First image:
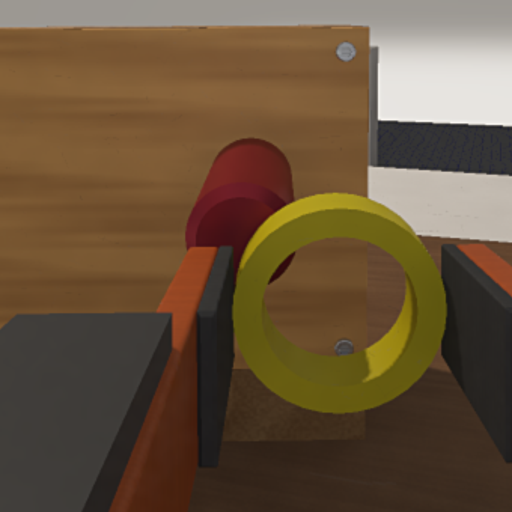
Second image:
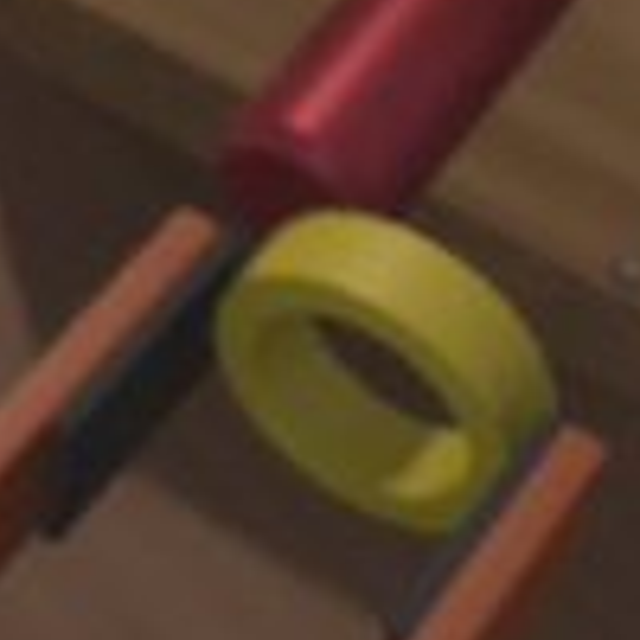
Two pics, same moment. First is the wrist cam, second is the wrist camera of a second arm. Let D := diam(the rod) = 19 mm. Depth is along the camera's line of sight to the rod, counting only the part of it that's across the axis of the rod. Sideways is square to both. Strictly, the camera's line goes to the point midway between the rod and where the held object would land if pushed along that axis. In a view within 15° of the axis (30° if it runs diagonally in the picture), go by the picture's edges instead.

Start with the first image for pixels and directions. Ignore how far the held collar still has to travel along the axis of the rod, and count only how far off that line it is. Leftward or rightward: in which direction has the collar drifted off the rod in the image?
Rightward
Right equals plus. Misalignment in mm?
15.1 mm
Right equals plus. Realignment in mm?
-15.1 mm
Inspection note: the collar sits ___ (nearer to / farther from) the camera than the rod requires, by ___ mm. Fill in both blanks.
Farther from, 8.3 mm
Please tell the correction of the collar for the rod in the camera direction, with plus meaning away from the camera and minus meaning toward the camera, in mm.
-8.3 mm
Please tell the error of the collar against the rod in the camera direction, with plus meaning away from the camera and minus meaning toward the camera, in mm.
+8.3 mm
